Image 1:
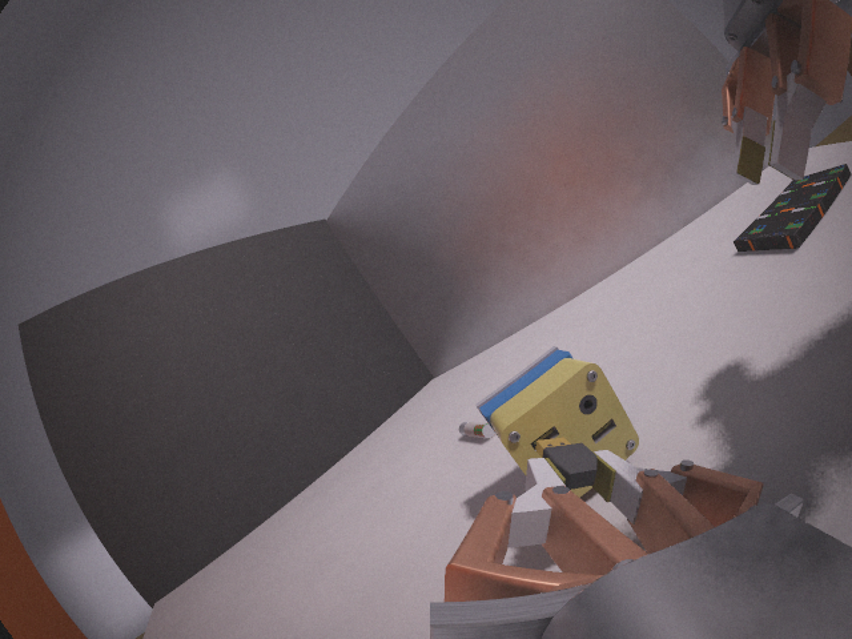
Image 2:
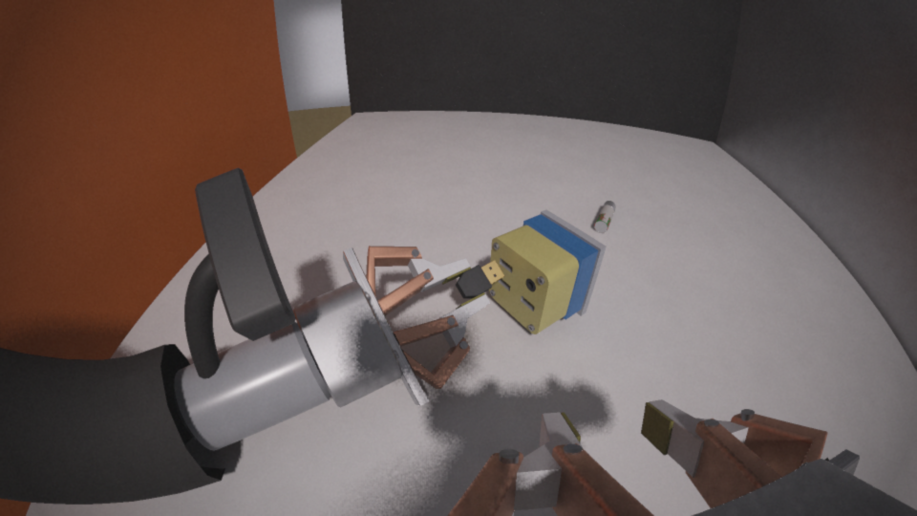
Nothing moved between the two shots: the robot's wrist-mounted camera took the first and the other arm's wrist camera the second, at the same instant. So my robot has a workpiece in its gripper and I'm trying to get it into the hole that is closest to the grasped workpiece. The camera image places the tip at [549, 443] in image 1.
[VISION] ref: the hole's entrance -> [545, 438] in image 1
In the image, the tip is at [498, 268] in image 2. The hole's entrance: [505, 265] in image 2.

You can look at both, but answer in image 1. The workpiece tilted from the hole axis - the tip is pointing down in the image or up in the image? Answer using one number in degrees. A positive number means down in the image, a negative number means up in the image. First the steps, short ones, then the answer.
Tip at [549, 443]
20 mm back along its center line: [570, 466]
If it were straight, that would be at [568, 462]
The difference has a component of 5.0 px down in the image
At about 2.63 px/mm, that's 5.0 / 2.63 = 1.9 mm
Its tail end leans asin(1.9 / 20) = 5° that way, so its tip points up in the image
=> -5
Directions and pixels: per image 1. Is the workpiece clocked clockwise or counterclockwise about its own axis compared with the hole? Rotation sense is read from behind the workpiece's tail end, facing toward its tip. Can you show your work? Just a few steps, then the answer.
Across its tip, its midline runs from [535, 445] to [563, 442]
Matched to the hole, that would run from [537, 452] to [562, 434]
So it's rolled about 35° clockwise
=> Clockwise
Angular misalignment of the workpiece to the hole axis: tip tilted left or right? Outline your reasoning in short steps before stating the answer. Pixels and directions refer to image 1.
Tip at [549, 443]
20 mm back along its center line: [570, 466]
If it were straight, that would be at [568, 462]
The difference has a component of 3.1 px right
At about 2.66 px/mm, that's 3.1 / 2.66 = 1.2 mm
Its tail end leans asin(1.2 / 20) = 3° that way, so its tip points left
=> Left
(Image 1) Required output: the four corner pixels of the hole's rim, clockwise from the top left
[530, 443], [554, 425], [559, 434], [536, 452]
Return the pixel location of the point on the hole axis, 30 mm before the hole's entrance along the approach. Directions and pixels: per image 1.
[572, 466]
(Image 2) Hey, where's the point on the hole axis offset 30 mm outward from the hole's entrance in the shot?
[467, 283]
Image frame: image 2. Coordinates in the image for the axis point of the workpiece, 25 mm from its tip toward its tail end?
[466, 287]
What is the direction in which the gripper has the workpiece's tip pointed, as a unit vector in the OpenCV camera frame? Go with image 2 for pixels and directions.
[0.82, -0.43, 0.37]
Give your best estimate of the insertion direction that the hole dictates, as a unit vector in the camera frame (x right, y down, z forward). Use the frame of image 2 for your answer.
[0.82, -0.35, 0.45]
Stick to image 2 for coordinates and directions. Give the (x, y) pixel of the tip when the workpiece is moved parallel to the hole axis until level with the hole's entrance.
[505, 265]
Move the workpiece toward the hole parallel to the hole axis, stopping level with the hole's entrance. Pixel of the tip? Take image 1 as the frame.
[545, 439]
